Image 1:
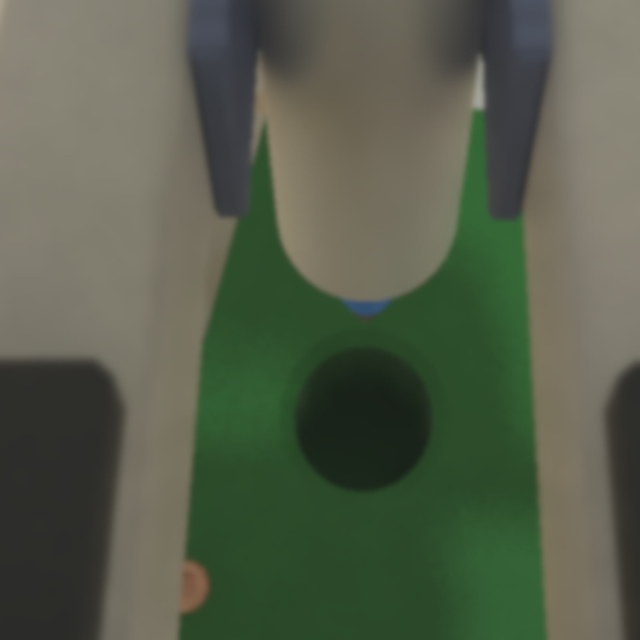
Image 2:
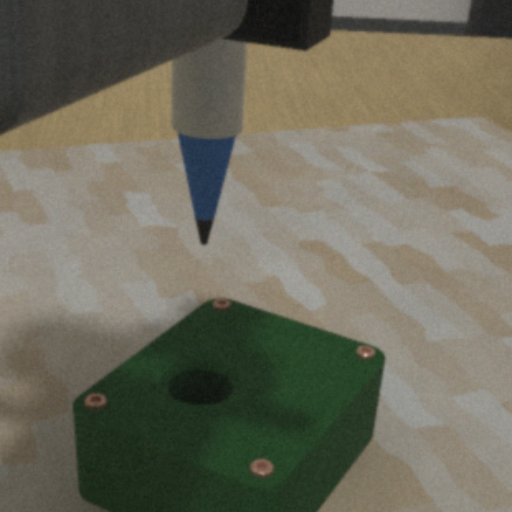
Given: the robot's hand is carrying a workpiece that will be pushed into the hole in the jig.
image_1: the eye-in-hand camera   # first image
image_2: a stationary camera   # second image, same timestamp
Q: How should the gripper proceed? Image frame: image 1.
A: It's lined up and straight, so guide it straight in.
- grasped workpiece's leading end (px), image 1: x=366, y=313
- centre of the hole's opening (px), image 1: x=363, y=413
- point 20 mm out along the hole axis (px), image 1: x=364, y=362
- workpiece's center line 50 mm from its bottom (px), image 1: x=369, y=85
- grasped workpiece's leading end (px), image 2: x=203, y=243
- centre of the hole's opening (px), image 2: x=200, y=381
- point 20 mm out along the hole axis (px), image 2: x=202, y=310
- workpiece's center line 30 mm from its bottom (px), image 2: x=207, y=109
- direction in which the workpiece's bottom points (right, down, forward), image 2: [-0.07, 0.84, 0.54]
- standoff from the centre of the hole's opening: 37.3 mm
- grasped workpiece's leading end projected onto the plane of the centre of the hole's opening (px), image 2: x=200, y=382
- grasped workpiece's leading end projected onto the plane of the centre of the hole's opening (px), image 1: x=365, y=416
